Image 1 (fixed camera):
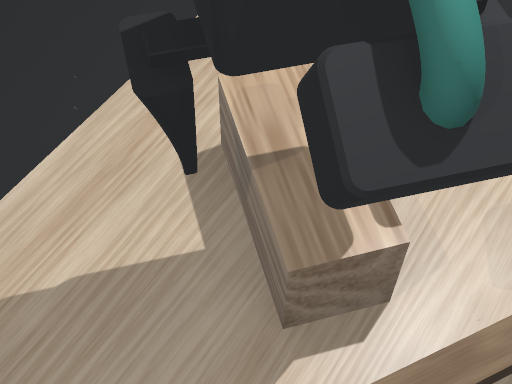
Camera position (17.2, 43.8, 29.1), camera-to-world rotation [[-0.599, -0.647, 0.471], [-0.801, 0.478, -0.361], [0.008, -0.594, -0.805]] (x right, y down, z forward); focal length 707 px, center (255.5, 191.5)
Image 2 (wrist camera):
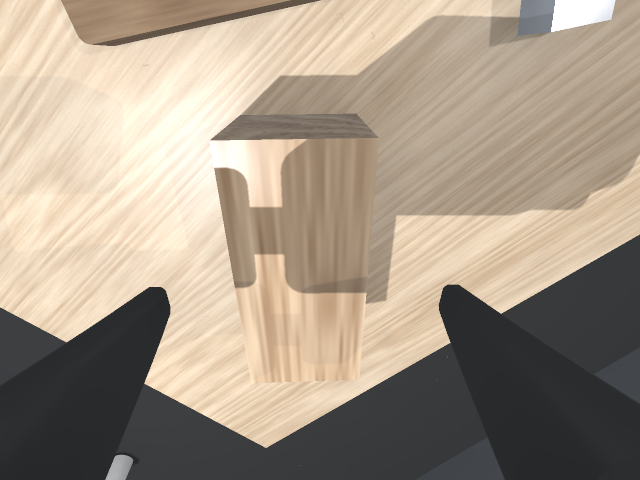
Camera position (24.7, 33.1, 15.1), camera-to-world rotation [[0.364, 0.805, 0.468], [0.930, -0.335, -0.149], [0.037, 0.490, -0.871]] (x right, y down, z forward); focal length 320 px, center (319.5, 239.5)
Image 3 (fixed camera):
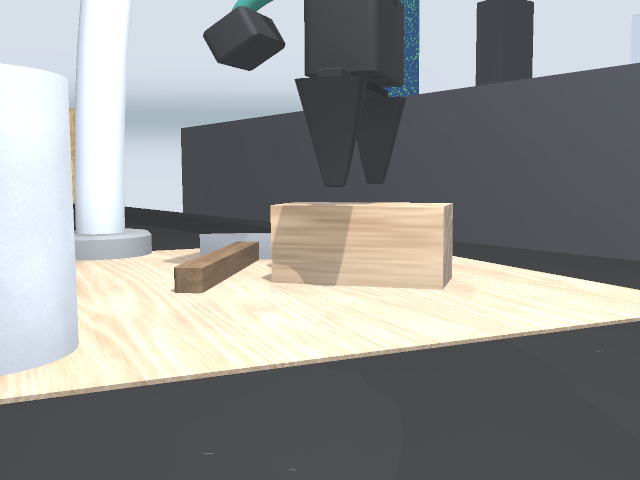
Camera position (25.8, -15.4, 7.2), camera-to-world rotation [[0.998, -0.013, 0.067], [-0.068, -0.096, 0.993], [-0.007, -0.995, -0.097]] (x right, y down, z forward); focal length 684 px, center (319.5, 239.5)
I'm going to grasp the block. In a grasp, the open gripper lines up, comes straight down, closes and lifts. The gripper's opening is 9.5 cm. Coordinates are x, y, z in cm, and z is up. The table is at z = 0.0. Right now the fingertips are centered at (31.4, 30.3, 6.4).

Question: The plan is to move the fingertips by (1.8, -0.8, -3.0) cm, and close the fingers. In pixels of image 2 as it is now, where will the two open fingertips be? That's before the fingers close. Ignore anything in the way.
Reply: (200, 289) and (406, 288)

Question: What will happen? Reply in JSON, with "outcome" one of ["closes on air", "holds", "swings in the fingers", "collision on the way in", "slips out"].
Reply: {"outcome": "holds"}

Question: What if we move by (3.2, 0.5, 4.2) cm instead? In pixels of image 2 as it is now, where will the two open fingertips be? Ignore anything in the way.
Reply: (193, 479) and (532, 468)

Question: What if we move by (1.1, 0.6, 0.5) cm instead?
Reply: (197, 326) and (469, 322)
